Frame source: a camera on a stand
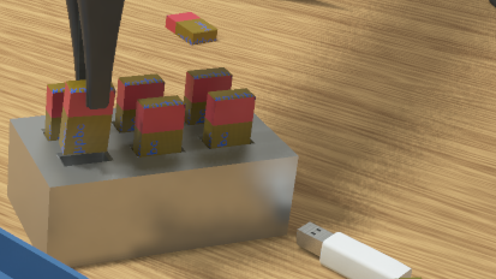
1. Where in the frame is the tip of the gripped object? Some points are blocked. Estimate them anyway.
(82, 148)
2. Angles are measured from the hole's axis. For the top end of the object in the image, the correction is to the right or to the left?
left
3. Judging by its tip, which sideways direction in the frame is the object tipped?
Left
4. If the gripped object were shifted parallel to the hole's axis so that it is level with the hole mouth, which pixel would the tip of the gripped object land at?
(82, 156)
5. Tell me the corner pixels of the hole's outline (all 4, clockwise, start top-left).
(59, 154), (103, 149), (110, 159), (65, 164)
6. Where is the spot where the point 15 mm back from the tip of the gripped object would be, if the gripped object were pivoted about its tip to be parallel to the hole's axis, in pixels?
(84, 111)
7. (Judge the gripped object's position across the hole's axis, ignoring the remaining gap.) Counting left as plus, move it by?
-1 mm
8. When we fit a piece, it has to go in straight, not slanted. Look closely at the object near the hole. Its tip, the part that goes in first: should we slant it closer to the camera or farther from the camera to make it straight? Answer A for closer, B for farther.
A
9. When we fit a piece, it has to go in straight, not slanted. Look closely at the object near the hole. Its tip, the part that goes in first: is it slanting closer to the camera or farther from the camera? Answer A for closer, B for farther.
B
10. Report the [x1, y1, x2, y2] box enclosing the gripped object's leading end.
[60, 141, 105, 155]
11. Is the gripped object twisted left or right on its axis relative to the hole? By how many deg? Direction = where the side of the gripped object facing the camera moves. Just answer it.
left, 4°
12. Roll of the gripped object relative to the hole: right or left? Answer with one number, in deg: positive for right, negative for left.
-4
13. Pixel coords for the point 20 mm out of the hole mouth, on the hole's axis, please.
(87, 108)
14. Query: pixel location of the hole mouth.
(84, 156)
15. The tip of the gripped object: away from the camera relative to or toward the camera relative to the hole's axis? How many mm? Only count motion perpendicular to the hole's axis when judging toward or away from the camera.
0 mm
